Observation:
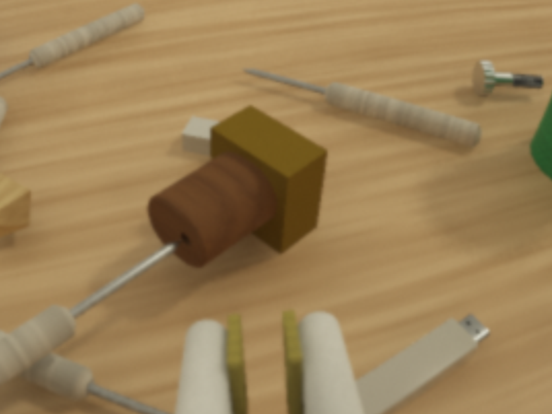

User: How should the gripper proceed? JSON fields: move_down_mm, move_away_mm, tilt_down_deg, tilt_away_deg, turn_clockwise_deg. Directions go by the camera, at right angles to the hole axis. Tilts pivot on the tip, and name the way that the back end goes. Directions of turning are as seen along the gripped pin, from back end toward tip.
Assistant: {"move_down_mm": 0.3, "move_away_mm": -0.3, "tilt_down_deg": 0, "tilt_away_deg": 0, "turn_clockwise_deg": 0}
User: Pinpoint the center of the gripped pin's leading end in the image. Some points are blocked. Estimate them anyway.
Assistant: [181, 241]
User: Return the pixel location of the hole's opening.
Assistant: [185, 239]
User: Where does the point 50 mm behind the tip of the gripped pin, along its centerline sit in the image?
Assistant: [18, 350]
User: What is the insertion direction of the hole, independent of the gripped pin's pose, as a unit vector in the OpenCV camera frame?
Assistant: [0.73, -0.48, 0.50]
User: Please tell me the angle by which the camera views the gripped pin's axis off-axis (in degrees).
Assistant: 65.1°
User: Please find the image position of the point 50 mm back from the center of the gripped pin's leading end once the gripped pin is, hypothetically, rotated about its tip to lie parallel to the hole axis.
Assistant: [17, 350]
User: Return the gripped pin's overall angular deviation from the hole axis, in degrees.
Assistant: 0.2°
